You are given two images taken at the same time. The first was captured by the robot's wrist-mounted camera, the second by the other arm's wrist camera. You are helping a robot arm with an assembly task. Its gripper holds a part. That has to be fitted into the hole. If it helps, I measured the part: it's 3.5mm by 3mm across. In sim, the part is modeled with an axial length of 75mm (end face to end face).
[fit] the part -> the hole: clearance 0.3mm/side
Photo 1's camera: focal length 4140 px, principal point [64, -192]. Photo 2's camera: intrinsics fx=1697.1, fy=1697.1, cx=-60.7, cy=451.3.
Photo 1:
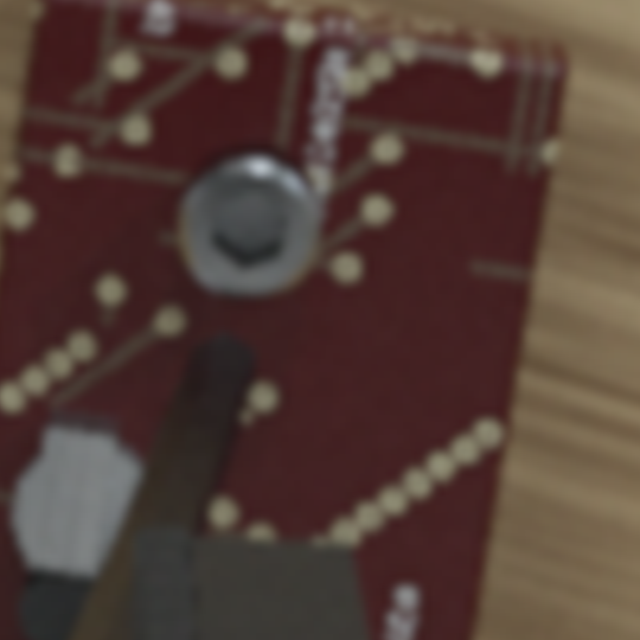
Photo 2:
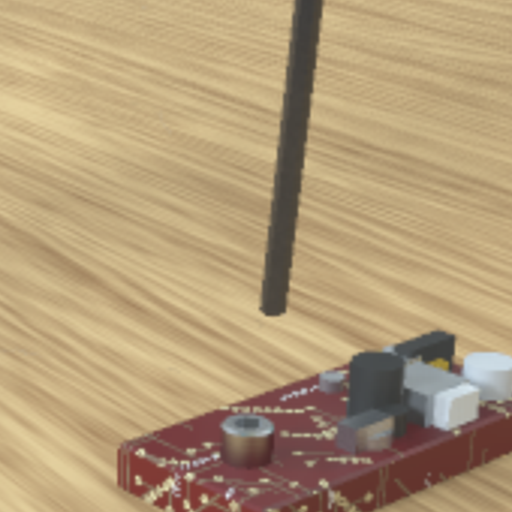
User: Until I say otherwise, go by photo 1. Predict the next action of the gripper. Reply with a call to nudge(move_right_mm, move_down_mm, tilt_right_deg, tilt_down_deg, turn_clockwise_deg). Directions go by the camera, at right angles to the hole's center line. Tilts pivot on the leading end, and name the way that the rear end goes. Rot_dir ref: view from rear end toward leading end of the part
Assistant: nudge(0.8, -2.9, 4, 0, 7)
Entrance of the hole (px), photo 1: [249, 231]
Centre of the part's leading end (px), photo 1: [224, 366]
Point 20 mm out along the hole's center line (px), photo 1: [240, 329]
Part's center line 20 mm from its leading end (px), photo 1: [180, 483]
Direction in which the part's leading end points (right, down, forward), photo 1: [0.13, -0.12, 0.98]
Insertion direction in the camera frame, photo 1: [0.07, -0.12, 0.99]
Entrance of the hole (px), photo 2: [248, 423]
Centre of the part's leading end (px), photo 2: [272, 312]
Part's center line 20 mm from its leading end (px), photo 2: [289, 168]
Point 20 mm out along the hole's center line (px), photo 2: [256, 284]
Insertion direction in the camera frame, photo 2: [0.03, 0.91, 0.42]
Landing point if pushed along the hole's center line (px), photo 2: [266, 418]
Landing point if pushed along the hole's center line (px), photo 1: [233, 288]
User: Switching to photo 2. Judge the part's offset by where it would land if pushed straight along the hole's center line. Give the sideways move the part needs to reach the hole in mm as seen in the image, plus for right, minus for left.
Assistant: -2.3 mm
